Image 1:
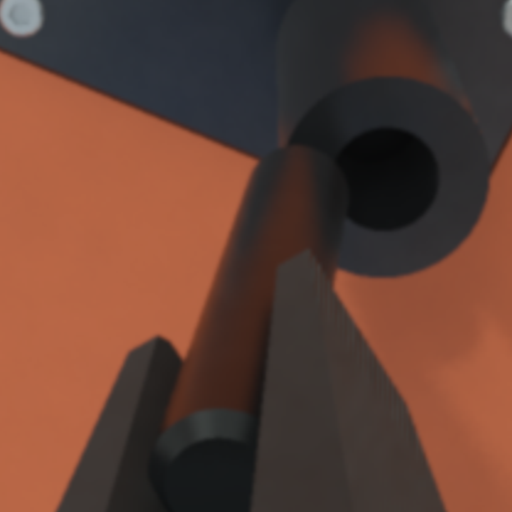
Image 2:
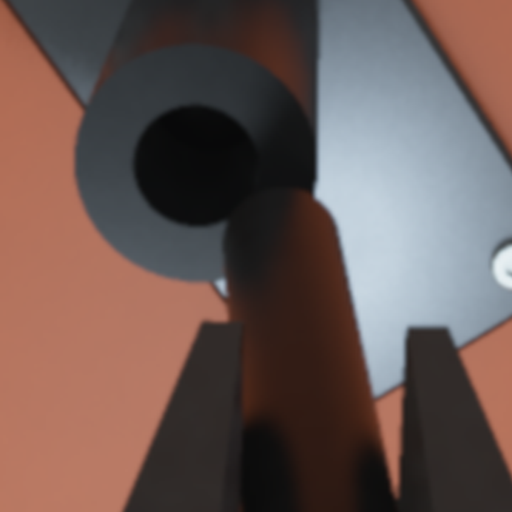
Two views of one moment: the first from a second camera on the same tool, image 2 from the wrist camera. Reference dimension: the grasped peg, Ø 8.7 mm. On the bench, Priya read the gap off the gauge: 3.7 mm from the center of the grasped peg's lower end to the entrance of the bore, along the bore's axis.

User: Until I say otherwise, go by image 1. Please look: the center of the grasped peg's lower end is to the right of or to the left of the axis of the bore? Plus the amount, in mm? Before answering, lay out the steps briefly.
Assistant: Tip at [298, 191], bore at [385, 180]
Gap along the axis ≈ 3.7 mm
Pushed straight in, it lands at [297, 178]
Its miss has a component of 86.8 px left
Scale that way ≈ 11.55 px/mm
Offset = 86.8 / 11.55 = 7.5 mm
Answer: 7.5 mm left

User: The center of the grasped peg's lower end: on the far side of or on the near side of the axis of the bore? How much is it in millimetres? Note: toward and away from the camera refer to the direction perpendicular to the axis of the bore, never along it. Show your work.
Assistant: Image 1: tip at [298, 191], bore at [385, 180]
Image 2: tip at [280, 237], bore at [196, 166]
Let g be the gap along the axis, d the offset away from image 1's camera, and s the offset to the right in image 1
s ≈ -7.5 mm
In image 1 it looks -0.6 mm out along the axis: 0.32 g + 0.95 d + 0.08 s = -0.6
In image 2 it looks 3.7 mm out along the axis: 0.29 g - 0.94 d - 0.2 s = 3.7
Solving: g = 3.6 mm, d = -1.2 mm
Answer: 1.2 mm to the near side

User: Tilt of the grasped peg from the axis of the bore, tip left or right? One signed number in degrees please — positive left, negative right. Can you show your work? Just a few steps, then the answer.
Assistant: Tip at [298, 191]
50 mm back along its center line: [230, 453]
If it were straight, that would be at [313, 466]
The difference has a component of 79.7 px left
At about 17.27 px/mm, that's 79.7 / 17.27 = 4.6 mm
Its back end leans asin(4.6 / 50) = 5° that way, so its tip points right
Answer: -5

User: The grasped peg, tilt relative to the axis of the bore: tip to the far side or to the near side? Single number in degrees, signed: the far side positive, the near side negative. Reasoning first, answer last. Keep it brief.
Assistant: Tip at [298, 191]
50 mm back along its center line: [230, 453]
If it were straight, that would be at [313, 466]
The difference has a component of 22.0 px to the near side
At about 15.39 px/mm, that's 22.0 / 15.39 = 1.4 mm
Its back end leans asin(1.4 / 50) = 2° that way, so its tip points to the far side
Answer: +2
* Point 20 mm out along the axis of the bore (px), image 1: [402, 262]
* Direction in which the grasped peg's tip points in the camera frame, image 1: [0.09, -0.43, 0.90]
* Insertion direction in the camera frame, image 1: [0.00, -0.44, 0.90]
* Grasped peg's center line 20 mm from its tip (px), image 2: [297, 355]
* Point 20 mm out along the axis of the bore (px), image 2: [178, 256]
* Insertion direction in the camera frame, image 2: [0.00, -0.44, 0.90]
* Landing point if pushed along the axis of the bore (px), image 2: [281, 221]

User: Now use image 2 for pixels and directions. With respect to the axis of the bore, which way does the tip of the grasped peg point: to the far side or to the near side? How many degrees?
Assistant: 3° to the near side

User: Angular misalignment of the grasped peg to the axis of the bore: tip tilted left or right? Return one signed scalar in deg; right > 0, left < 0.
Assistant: -5

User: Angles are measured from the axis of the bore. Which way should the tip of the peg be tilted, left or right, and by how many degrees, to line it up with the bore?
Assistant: Right, 5 degrees
